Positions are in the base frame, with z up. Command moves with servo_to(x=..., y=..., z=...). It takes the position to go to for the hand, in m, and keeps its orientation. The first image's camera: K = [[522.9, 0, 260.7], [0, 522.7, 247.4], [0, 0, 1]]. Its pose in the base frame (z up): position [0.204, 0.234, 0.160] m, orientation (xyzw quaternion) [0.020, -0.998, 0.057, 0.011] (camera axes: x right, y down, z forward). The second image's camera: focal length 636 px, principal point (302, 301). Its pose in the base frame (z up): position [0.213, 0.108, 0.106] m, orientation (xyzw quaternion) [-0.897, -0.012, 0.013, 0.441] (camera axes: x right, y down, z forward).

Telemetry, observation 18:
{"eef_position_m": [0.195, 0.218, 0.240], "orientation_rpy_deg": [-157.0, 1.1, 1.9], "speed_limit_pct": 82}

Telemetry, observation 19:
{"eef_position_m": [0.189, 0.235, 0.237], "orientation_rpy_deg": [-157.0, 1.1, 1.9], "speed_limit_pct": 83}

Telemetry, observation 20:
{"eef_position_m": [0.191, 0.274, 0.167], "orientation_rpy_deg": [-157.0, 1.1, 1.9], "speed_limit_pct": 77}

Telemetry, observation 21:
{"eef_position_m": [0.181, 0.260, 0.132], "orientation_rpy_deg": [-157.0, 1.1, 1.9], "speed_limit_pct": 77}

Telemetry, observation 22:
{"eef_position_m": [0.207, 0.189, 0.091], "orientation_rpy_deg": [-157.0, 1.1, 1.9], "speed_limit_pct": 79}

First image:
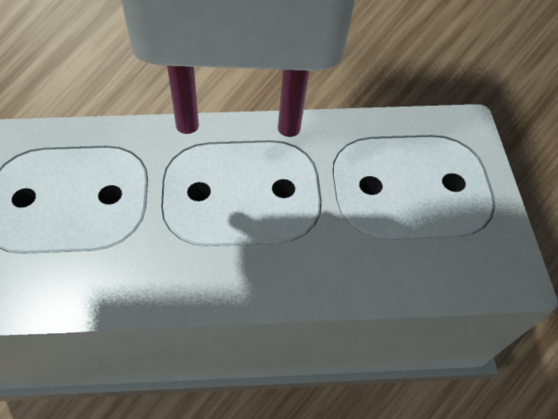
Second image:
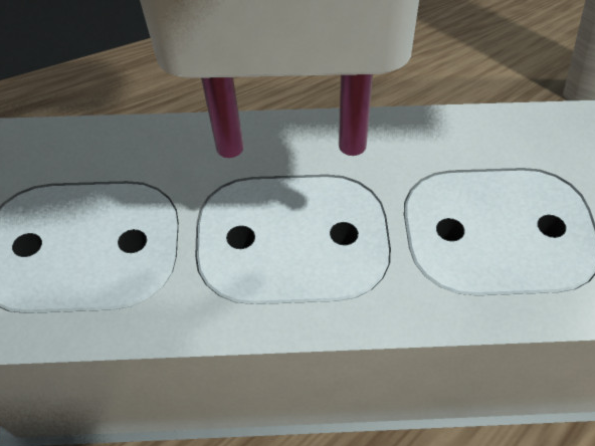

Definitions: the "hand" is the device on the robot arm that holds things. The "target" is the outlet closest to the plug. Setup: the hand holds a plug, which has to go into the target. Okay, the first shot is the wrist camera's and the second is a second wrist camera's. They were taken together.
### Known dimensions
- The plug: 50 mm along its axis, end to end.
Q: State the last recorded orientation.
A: [-157.0, 1.1, 1.9]
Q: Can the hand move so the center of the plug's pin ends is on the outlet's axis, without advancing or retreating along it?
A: servo_to(x=0.207, y=0.188, z=0.090)
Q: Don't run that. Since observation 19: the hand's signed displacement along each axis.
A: [0.018, -0.046, -0.146]
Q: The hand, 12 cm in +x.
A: servo_to(x=0.327, y=0.189, z=0.091)
